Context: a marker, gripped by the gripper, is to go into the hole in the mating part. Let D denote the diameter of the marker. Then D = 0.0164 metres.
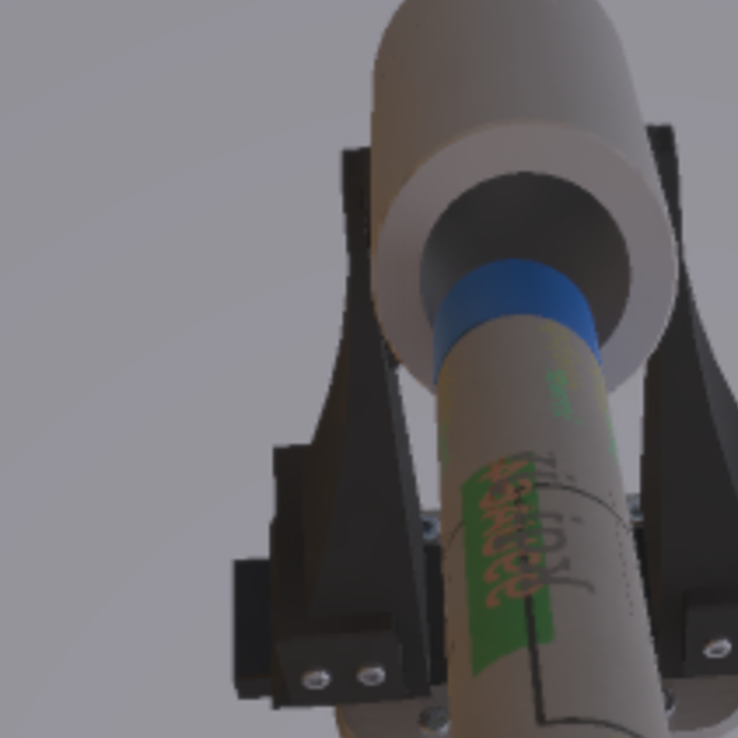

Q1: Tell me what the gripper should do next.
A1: Move the marker 1.9 mm right and 4.7 mm closer to the camera. Then push it straight in.
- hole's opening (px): [525, 280]
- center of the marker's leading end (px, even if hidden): [513, 335]
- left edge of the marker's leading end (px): [443, 344]
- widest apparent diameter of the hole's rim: 213 px
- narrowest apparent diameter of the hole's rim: 207 px
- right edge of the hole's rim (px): [630, 267]
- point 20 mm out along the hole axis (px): [537, 373]
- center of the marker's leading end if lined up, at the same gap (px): [526, 287]
